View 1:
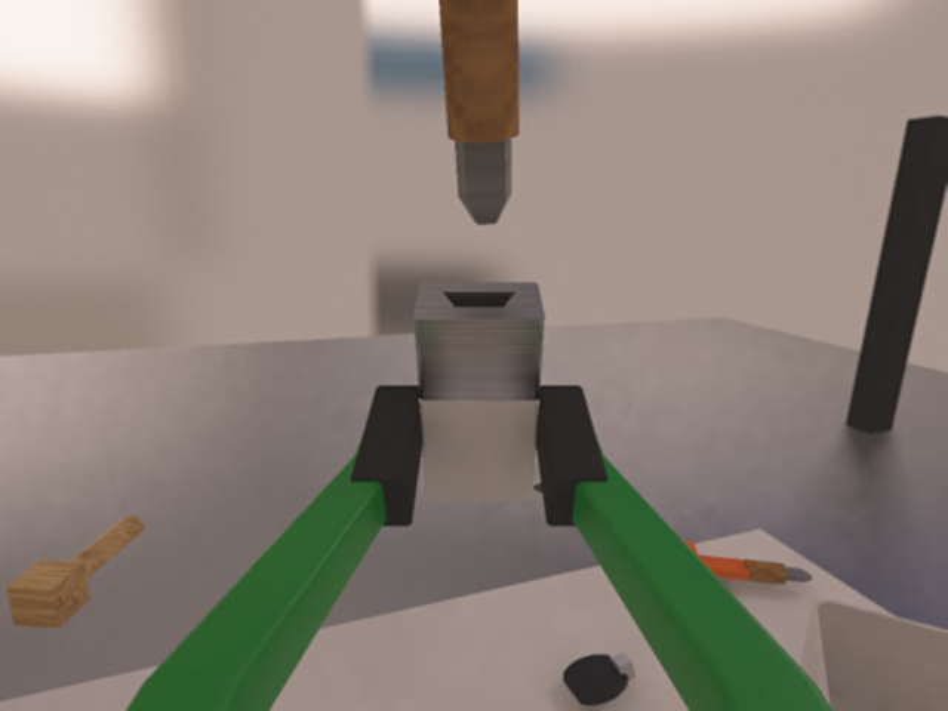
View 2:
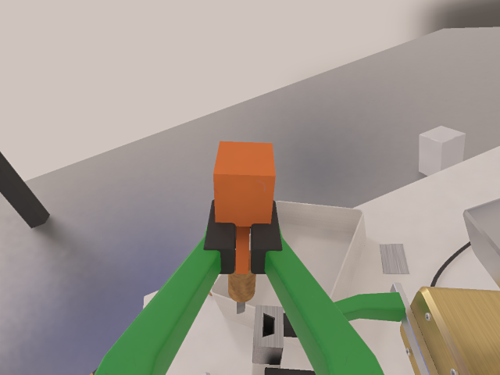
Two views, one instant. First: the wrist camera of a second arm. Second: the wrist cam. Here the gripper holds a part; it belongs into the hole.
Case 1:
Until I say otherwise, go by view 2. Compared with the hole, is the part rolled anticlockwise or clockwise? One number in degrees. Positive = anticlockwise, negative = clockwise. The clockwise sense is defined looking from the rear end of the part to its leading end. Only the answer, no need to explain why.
+3
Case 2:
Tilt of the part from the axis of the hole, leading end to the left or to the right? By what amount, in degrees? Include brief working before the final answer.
Leading end at (241, 309)
50 mm back along its center line: (242, 251)
If it were straight, that would be at (241, 248)
The difference has a component of 1.7 px to the right
At about 2.06 px/mm, that's 1.7 / 2.06 = 0.8 mm
Its rear end leans asin(0.8 / 50) = 1° that way, so its leading end points to the left
Final answer: 1° left
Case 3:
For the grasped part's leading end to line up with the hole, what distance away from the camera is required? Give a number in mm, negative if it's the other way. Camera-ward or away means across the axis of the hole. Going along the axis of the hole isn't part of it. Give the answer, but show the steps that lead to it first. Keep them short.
View 2: leading end at (241, 309), hole at (268, 325)
View 1: leading end at (486, 223), hole at (479, 299)
Let g be the gap along the axis, d the offset away from view 2's camera, and s the offset to the right in view 2
s ≈ -16.8 mm
In view 2 it looks 6.1 mm out along the axis: 0.52 g + 0.85 d + 0.07 s = 6.1
In view 1 it looks 17.0 mm out along the axis: 0.9 g + 0.01 d - 0.44 s = 17.0
Solving: g = 10.7 mm, d = 2.0 mm
Final answer: -2.0
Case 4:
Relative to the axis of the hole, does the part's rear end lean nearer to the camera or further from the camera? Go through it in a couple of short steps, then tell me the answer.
Leading end at (241, 309)
50 mm back along its center line: (242, 251)
If it were straight, that would be at (241, 248)
The difference has a component of 3.2 px nearer to the camera
At about 1.51 px/mm, that's 3.2 / 1.51 = 2.1 mm
Its rear end leans asin(2.1 / 50) = 2° that way, so its leading end points further from the camera
Final answer: Nearer
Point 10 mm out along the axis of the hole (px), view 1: (479, 254)
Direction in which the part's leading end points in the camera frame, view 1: [0.04, 0.84, 0.54]
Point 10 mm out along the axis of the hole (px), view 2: (269, 315)
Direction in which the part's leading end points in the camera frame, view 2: [-0.04, 0.80, 0.60]
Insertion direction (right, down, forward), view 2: [-0.02, 0.83, 0.56]
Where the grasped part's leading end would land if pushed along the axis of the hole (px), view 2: (240, 320)
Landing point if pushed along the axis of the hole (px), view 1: (486, 267)
